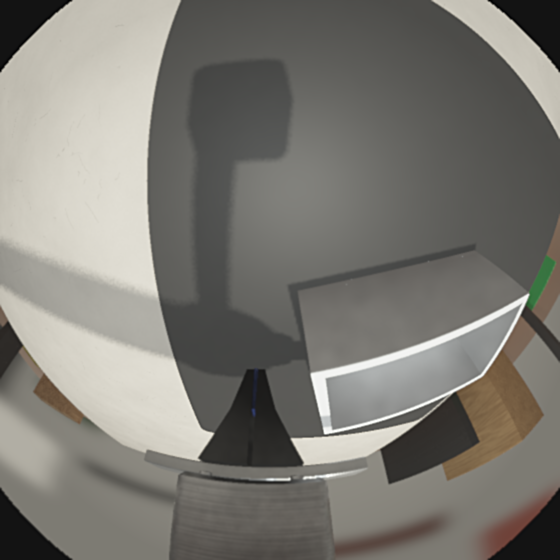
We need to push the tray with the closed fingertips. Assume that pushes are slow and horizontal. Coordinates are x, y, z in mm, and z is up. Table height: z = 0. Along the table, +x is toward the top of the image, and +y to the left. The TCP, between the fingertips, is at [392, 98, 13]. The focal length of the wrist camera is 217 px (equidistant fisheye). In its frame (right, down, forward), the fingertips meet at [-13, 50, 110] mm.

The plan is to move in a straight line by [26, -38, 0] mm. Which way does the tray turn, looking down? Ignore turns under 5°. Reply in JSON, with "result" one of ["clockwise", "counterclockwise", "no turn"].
{"result": "clockwise"}
